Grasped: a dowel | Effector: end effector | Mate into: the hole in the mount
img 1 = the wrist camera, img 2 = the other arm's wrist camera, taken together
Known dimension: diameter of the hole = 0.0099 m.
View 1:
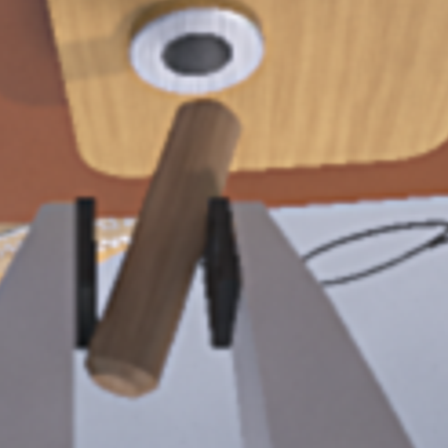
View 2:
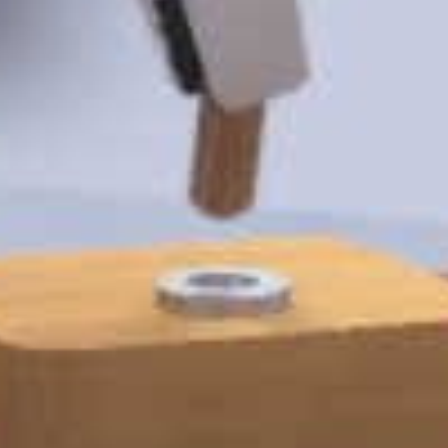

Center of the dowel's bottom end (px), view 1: (211, 112)
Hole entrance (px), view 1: (197, 55)
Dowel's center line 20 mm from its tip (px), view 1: (166, 244)
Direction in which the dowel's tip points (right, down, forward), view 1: [0.33, -0.78, 0.53]
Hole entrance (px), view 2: (223, 280)
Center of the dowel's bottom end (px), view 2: (219, 208)
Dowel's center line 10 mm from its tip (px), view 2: (227, 141)
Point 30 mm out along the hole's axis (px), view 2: (226, 57)
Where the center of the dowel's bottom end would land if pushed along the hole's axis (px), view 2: (218, 278)
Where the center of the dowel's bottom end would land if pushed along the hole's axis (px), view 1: (206, 53)
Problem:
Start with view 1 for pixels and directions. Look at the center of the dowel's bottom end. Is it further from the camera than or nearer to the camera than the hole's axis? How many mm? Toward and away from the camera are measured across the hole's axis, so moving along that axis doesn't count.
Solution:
0.1 mm nearer
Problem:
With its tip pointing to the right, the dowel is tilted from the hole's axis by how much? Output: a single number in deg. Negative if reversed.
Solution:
19.3
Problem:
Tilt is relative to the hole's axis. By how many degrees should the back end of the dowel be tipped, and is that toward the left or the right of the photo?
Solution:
19.3°, toward the right.
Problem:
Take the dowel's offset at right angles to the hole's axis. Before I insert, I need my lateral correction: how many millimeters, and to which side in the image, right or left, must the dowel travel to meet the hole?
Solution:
1.2 mm, left
